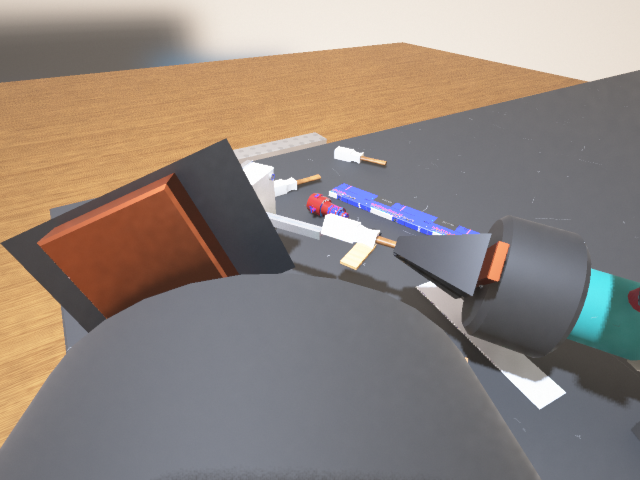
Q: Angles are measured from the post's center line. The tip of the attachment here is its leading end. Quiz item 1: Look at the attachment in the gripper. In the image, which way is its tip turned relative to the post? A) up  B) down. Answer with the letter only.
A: A
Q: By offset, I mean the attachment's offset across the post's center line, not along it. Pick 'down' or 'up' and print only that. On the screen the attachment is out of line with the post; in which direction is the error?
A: up
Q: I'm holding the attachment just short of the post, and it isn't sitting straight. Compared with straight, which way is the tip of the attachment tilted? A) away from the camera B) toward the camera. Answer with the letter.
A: B
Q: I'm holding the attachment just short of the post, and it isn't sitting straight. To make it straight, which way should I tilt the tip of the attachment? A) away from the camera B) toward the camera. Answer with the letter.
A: A
